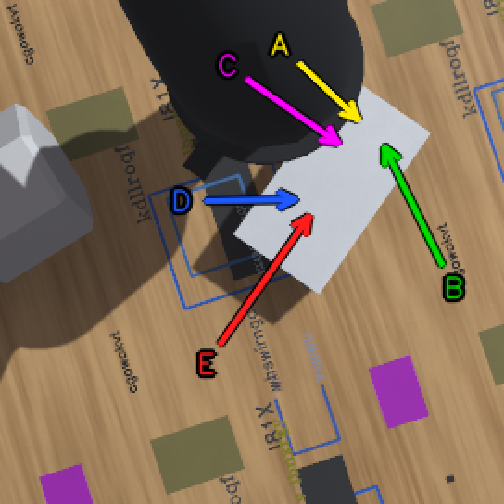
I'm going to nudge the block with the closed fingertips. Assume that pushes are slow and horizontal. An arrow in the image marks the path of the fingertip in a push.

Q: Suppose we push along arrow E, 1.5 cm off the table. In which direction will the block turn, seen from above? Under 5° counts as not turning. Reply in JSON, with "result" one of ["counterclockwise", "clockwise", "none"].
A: {"result": "none"}
